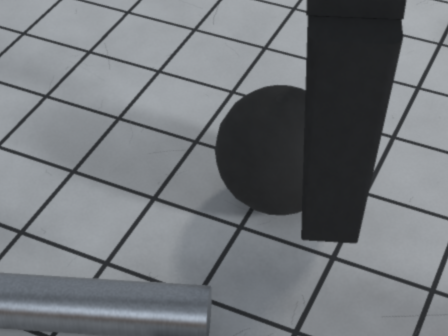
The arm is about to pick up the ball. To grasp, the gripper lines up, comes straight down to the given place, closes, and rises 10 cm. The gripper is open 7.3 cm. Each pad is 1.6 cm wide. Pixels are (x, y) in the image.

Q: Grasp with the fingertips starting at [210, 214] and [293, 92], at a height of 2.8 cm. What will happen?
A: It's held firmly, and lifts cleanly.
